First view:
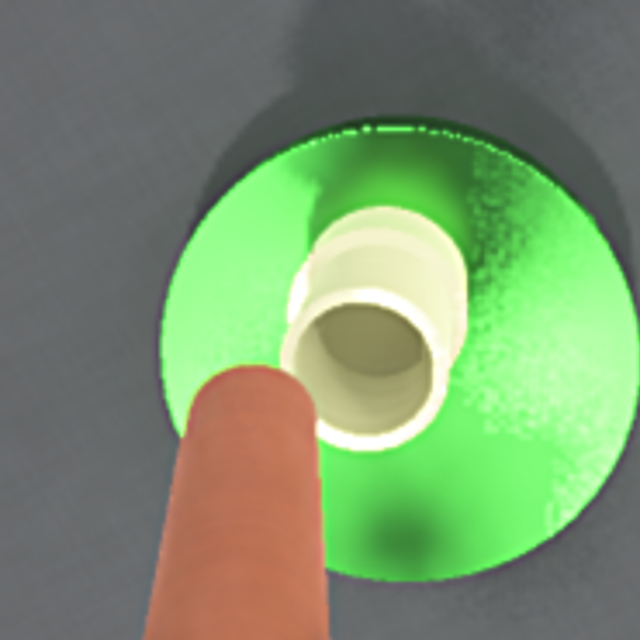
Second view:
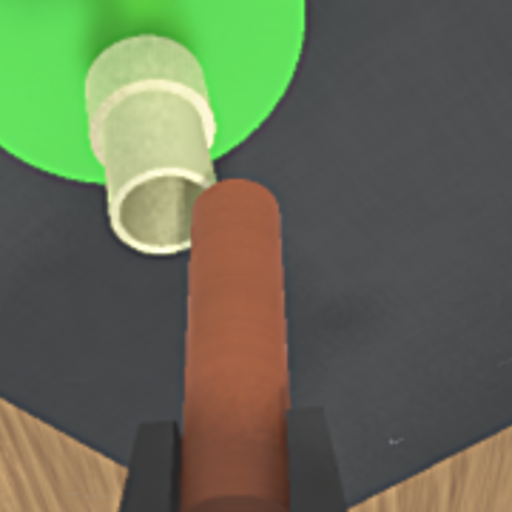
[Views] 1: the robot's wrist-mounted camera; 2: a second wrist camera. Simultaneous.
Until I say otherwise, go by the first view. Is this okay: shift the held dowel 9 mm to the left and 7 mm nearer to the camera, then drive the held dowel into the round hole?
No. That move goes the wrong way. Tilt the held dowel's tail end 9° to the left, pivoting on its tip. Shift the held dowel 9 mm to the right and 7 mm nearer to the camera. Then push it straight in.
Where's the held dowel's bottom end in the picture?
[251, 423]
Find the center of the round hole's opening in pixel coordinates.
[363, 369]
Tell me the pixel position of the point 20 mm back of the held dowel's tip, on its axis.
[245, 522]
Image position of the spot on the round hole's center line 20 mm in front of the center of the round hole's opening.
[345, 439]
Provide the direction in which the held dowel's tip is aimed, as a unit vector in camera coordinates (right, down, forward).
[-0.02, -0.26, 0.97]
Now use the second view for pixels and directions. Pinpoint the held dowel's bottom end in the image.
[235, 215]
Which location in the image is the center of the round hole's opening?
[165, 212]
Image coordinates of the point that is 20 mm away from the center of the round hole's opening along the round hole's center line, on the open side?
[180, 298]
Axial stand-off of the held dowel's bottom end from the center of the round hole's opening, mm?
8 mm
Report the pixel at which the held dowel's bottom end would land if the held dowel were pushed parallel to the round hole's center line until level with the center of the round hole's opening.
[227, 182]
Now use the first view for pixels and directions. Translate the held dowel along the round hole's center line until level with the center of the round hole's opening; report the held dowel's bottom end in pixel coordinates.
[263, 397]
